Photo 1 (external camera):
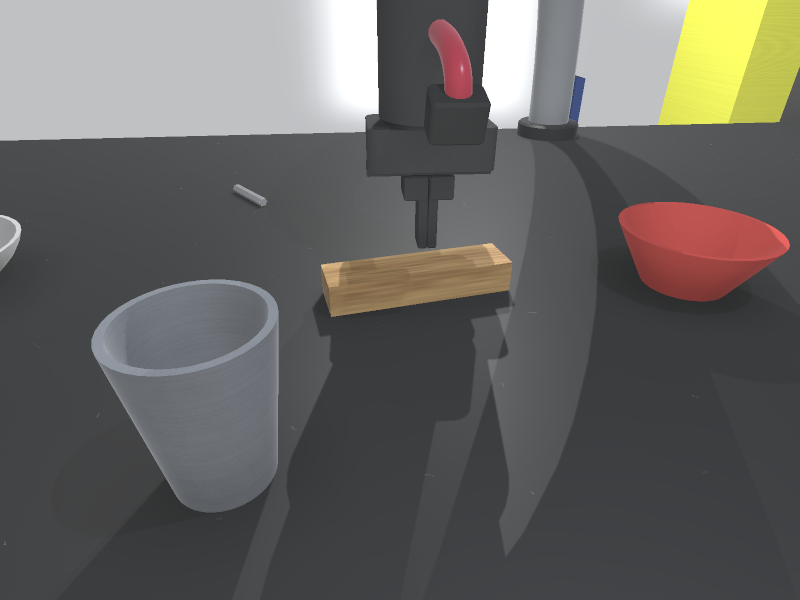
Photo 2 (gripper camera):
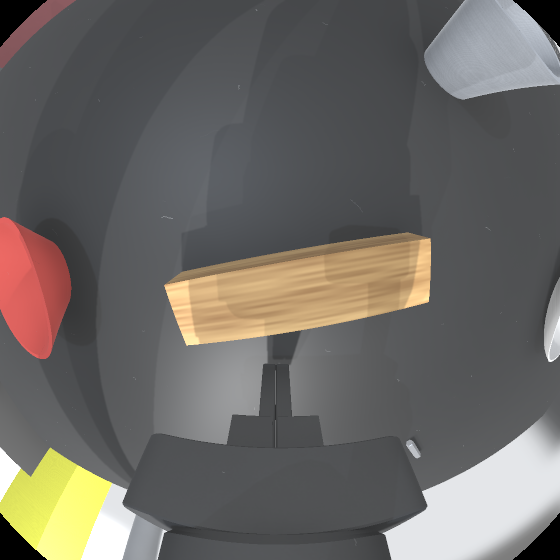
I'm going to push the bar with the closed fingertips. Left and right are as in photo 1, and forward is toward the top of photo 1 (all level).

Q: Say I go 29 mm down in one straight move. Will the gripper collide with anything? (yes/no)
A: yes
